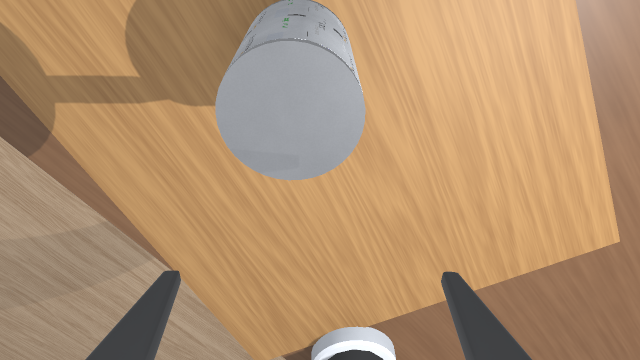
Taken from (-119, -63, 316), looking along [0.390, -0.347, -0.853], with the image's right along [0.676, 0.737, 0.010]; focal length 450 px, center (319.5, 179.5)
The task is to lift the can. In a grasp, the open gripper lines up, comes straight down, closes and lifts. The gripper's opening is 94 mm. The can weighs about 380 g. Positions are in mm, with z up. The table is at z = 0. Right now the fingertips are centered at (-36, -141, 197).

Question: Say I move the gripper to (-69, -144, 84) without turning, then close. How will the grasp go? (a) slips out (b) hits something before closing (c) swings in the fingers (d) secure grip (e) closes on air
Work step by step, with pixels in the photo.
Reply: Open fingertips: (181, 100) and (353, 102)
Their height above the table: 84 mm
Way in: a finger hits the can at (359, 126).
Answer: b

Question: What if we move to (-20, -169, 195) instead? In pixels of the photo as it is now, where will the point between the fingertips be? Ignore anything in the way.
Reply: (288, 331)

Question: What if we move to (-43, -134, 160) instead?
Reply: (314, 198)

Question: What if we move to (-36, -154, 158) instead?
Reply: (291, 229)

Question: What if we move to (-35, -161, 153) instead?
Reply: (281, 233)
